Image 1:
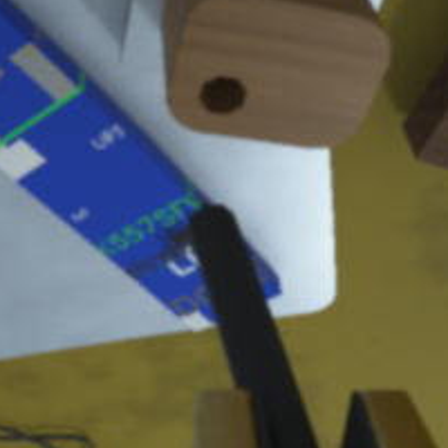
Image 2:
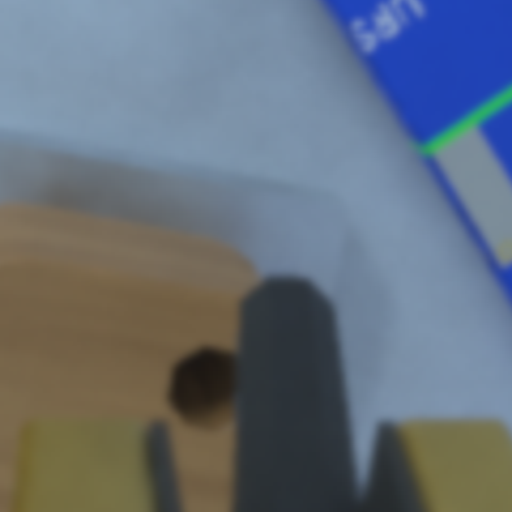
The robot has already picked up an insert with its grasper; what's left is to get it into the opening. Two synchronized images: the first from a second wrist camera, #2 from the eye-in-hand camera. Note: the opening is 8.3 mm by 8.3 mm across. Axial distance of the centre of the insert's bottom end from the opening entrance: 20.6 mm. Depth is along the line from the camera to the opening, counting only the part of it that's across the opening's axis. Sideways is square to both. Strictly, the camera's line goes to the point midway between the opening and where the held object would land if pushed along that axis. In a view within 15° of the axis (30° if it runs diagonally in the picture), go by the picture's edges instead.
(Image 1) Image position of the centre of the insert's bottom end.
(210, 222)
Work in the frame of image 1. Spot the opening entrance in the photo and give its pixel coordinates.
(222, 95)
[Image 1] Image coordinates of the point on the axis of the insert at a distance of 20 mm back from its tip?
(239, 306)
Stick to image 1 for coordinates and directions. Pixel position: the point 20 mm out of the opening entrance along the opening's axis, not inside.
(234, 167)
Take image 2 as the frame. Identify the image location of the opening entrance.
(211, 389)
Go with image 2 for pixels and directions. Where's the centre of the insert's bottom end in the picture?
(286, 321)
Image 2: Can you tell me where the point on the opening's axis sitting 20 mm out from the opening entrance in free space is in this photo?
(239, 456)
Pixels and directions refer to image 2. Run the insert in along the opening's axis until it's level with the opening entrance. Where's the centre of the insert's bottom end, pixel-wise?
(250, 268)
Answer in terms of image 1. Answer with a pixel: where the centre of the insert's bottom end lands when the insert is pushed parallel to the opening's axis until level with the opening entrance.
(202, 146)
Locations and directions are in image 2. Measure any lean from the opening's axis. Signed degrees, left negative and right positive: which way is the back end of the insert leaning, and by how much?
-9°
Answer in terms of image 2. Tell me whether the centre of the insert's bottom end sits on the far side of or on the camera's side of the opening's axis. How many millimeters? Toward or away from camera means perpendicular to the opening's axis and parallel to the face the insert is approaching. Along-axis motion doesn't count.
8.9 mm to the camera's side
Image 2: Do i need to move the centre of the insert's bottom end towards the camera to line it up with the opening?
no
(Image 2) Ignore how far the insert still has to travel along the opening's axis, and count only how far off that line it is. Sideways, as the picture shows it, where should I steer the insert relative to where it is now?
Further left
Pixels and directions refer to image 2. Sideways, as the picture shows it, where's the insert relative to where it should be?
Too far right
